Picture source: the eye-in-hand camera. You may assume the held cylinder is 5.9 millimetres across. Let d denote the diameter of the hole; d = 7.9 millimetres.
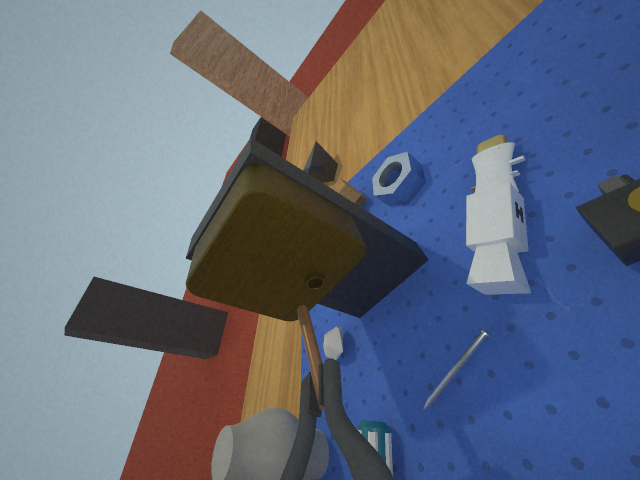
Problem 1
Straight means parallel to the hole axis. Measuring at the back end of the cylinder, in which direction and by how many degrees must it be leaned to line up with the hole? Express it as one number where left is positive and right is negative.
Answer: +4°

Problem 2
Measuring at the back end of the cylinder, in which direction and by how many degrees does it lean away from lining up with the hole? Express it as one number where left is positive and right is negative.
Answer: -4°

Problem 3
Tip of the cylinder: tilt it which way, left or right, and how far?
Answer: 4° to the right

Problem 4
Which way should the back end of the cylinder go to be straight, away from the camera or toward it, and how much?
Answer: Toward the camera, 4 degrees.

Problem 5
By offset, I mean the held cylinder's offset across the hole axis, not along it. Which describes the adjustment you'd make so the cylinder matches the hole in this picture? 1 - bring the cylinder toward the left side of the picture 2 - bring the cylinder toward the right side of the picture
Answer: 2

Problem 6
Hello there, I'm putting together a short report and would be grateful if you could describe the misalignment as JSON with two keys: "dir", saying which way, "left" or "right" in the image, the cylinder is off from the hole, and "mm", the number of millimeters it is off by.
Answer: {"dir": "left", "mm": 9.3}

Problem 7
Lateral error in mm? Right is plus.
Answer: -9.3 mm

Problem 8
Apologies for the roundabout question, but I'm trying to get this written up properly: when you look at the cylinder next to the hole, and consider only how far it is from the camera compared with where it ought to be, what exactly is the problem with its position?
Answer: It's too far from the camera
